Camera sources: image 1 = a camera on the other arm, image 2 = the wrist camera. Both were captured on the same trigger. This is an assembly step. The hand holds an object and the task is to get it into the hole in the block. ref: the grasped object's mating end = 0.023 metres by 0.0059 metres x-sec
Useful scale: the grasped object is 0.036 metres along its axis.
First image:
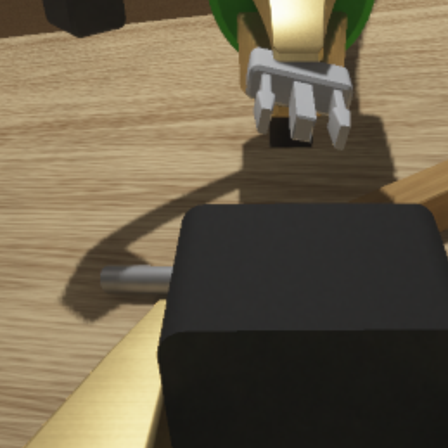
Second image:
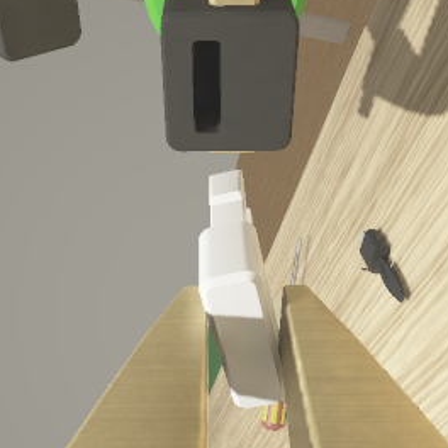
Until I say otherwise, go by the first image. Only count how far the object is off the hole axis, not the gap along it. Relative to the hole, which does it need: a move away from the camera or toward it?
toward
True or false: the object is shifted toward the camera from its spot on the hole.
False
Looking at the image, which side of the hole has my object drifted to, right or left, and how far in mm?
Right, 0.9 mm
